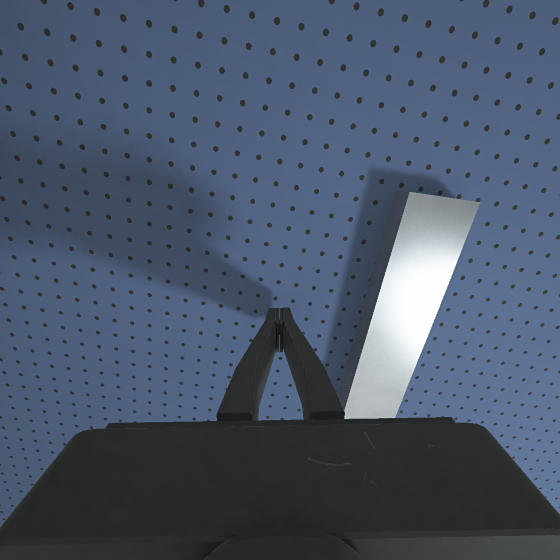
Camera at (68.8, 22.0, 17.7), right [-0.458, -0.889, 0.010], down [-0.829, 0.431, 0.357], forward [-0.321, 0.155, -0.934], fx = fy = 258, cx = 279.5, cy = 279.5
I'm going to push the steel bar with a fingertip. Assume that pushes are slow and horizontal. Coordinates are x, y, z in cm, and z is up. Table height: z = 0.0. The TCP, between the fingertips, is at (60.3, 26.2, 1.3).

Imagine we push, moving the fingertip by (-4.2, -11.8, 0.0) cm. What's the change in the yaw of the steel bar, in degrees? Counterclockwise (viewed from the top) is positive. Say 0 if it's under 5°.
-35

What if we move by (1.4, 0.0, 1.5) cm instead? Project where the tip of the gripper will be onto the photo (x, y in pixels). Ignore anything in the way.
(269, 316)

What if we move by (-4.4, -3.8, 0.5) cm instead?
(352, 350)

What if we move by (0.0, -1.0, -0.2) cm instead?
(291, 314)

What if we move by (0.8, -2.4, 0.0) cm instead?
(305, 299)
